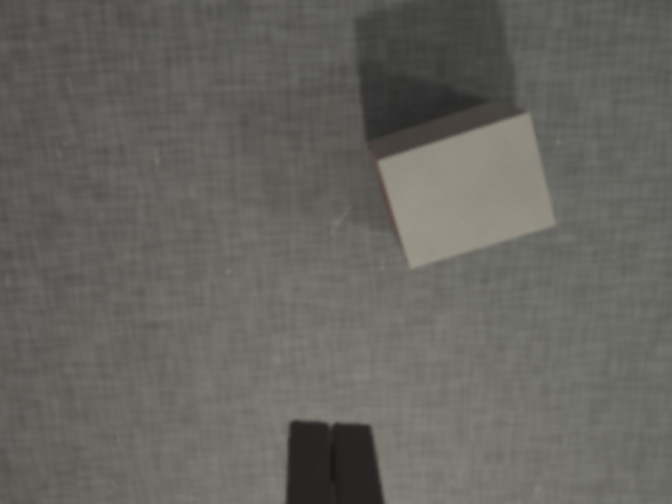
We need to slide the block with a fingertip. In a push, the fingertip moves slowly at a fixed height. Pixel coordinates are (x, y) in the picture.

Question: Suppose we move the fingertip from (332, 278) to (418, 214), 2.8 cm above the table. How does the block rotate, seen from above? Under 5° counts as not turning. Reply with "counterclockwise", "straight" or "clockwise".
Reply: straight
